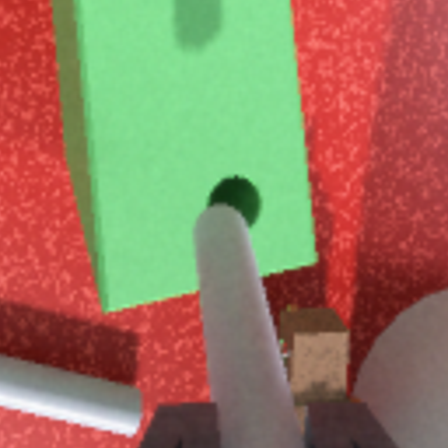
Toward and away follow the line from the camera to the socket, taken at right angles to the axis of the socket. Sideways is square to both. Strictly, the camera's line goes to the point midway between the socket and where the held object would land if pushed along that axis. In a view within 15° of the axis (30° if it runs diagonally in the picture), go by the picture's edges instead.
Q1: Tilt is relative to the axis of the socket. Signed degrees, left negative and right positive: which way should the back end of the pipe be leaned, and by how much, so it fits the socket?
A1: +7°

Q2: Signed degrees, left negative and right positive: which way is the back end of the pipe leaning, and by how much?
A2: -7°

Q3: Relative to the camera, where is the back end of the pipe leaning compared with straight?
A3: Toward the camera

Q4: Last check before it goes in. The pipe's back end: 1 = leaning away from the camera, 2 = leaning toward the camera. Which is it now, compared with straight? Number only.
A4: 2

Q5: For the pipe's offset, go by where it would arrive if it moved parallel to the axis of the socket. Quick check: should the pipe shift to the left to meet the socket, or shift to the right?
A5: It should shift to the right.

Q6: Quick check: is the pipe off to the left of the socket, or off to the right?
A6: It's off to the left.

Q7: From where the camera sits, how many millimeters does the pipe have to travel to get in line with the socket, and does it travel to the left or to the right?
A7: 3.3 mm, to the right

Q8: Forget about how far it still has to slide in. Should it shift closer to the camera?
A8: No
